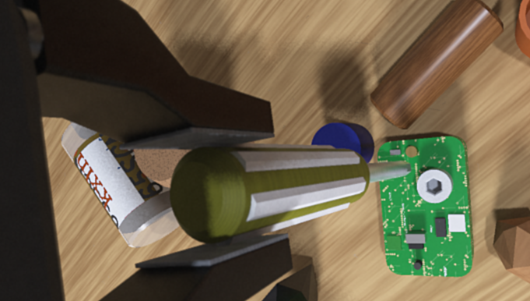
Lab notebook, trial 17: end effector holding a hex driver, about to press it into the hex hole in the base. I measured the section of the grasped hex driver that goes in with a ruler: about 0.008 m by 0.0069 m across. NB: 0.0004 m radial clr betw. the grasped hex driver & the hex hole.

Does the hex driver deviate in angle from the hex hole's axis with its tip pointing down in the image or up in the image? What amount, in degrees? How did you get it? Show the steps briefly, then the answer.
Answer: Tip at (404, 168)
50 mm back along its center line: (374, 172)
If it were straight, that would be at (381, 178)
The difference has a component of 6.1 px up in the image
At about 2.37 px/mm, that's 6.1 / 2.37 = 2.6 mm
Its rear end leans asin(2.6 / 50) = 3° that way, so its tip points down in the image
So: Down, 3°
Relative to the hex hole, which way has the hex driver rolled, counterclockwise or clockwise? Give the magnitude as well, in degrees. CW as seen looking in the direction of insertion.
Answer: Counterclockwise, 4°
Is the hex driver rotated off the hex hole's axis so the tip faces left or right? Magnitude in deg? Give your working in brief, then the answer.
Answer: Tip at (404, 168)
50 mm back along its center line: (374, 172)
If it were straight, that would be at (381, 178)
The difference has a component of 7.9 px left
At about 2.34 px/mm, that's 7.9 / 2.34 = 3.4 mm
Its rear end leans asin(3.4 / 50) = 4° that way, so its tip points right
So: Right, 4°
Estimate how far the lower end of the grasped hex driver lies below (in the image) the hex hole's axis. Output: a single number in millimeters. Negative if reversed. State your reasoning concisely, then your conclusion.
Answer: Tip at (404, 168), hex hole at (433, 186)
Gap along the axis ≈ 4.0 mm
Pushed straight in, it lands at (406, 167)
Its miss has a component of 17.7 px up in the image
Scale that way ≈ 1.88 px/mm
Offset = 17.7 / 1.88 = 9.4 mm
So: -9.4
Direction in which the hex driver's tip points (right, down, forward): [0.45, -0.05, 0.89]
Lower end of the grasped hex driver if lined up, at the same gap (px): (432, 187)
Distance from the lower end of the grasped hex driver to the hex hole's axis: 17.5 mm
